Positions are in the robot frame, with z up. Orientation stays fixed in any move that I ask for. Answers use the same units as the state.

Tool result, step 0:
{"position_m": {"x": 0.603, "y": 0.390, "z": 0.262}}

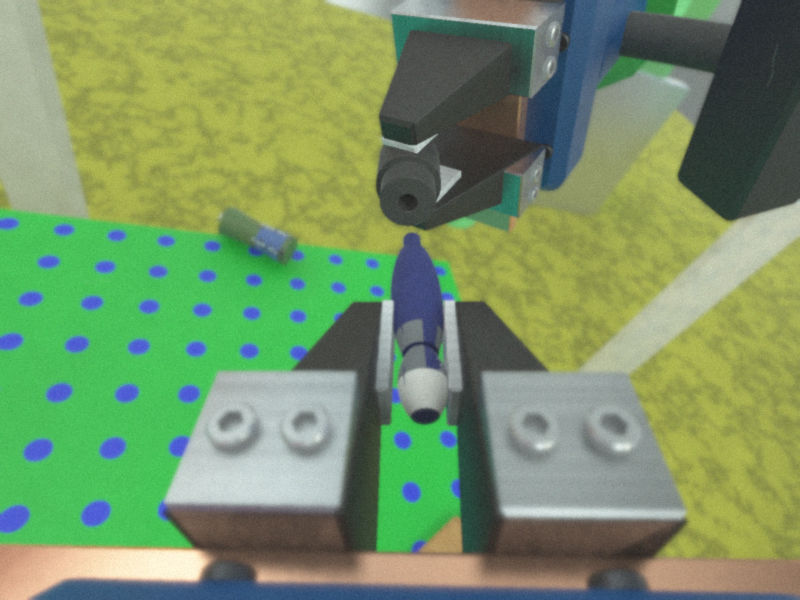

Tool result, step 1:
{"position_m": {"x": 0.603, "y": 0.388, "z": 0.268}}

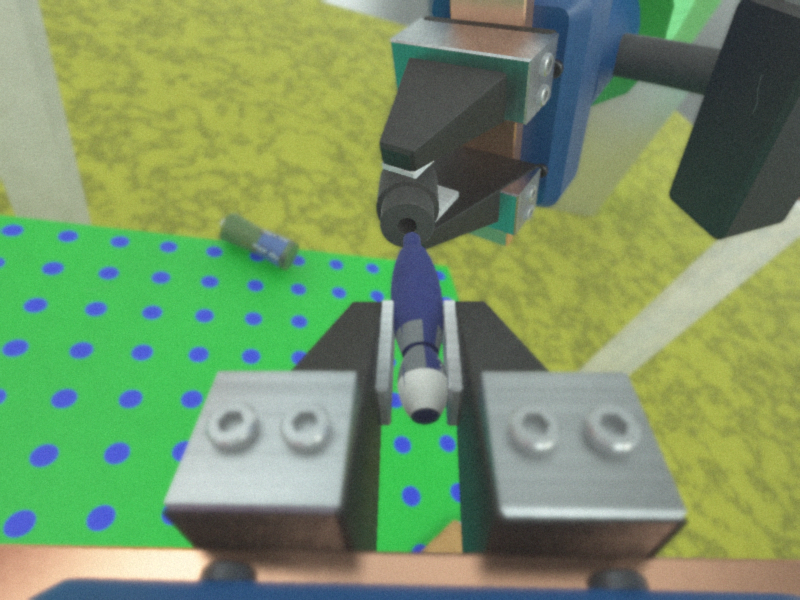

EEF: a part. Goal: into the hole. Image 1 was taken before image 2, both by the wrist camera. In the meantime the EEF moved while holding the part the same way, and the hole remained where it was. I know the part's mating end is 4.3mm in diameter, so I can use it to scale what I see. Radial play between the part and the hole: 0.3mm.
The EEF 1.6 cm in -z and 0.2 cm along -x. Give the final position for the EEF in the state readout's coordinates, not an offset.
{"x": 0.601, "y": 0.388, "z": 0.252}
